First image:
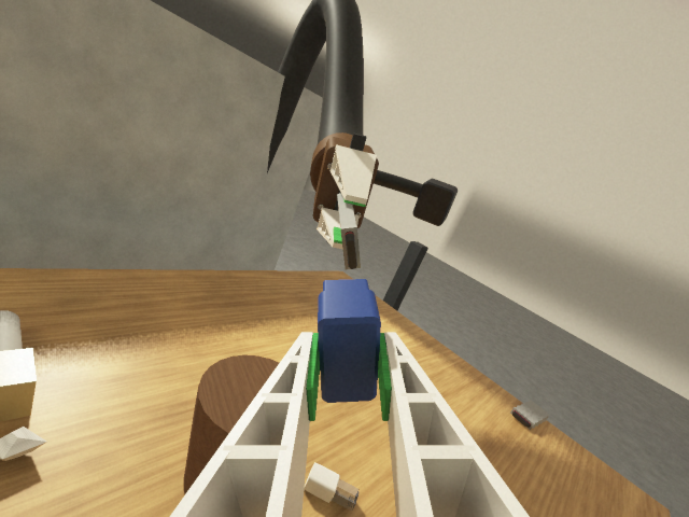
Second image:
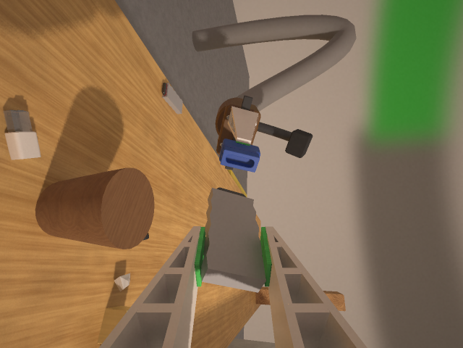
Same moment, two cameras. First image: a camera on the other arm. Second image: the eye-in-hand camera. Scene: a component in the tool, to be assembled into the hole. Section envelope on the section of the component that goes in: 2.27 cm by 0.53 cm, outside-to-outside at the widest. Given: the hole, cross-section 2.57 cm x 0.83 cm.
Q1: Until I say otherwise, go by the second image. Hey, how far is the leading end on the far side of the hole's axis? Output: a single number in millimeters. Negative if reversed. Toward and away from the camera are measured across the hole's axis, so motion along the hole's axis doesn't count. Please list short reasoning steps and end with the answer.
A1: The second image: leading end at (230, 193), hole at (239, 161)
The first image: leading end at (351, 255), hole at (345, 316)
Let g be the gap along the axis, d the offset away from the second image's camera, and s the offset to the right in the second image
s ≈ -7.5 mm
In the second image it looks 19.6 mm out along the axis: 0.44 g + 0.9 d + 0.04 s = 19.6
In the first image it looks 32.4 mm out along the axis: 0.63 g + 0.26 d + 0.73 s = 32.4
Solving: g = 63.9 mm, d = -9.1 mm
So: -9.1
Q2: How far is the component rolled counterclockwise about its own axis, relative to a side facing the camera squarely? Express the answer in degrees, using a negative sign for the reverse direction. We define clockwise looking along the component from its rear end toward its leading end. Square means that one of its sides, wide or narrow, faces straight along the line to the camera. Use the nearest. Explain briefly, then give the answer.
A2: Across its leading end, its midline runs from (216, 189) to (243, 197)
Square to the camera, that would run from (216, 193) to (244, 192)
So it's rolled about 22° clockwise
So: -22
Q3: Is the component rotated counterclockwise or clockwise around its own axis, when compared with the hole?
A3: clockwise
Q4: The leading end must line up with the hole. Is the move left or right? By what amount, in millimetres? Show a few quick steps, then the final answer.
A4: Leading end at (230, 193), hole at (239, 161)
Gap along the axis ≈ 63.9 mm
Pushed straight in, it lands at (231, 152)
Its miss has a component of 8.5 px left
Scale that way ≈ 1.14 px/mm
Offset = 8.5 / 1.14 = 7.5 mm
So: 7.5 mm right
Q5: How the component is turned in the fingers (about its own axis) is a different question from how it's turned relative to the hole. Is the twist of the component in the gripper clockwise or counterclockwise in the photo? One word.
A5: clockwise
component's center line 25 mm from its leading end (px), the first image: (348, 233)
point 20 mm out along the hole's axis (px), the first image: (343, 286)
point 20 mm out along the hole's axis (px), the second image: (240, 172)
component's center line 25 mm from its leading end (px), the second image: (231, 220)
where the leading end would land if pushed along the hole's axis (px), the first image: (363, 335)
